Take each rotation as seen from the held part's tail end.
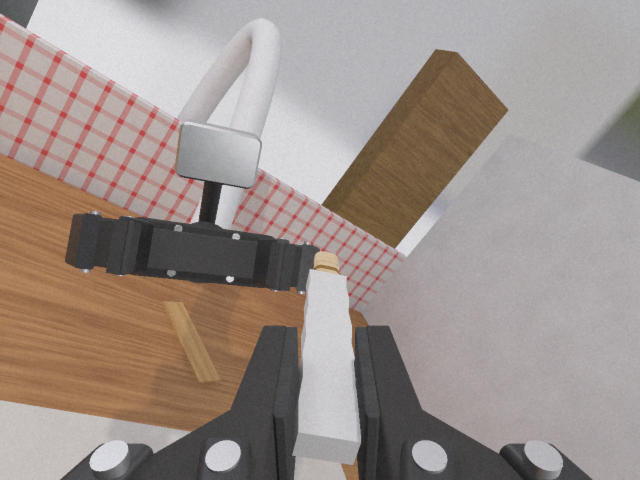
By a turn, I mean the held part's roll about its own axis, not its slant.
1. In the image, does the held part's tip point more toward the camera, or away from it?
away
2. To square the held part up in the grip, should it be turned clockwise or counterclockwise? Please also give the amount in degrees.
counterclockwise, 12.5°
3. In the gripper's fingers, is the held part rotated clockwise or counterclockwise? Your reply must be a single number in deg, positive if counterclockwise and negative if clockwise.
-12.5
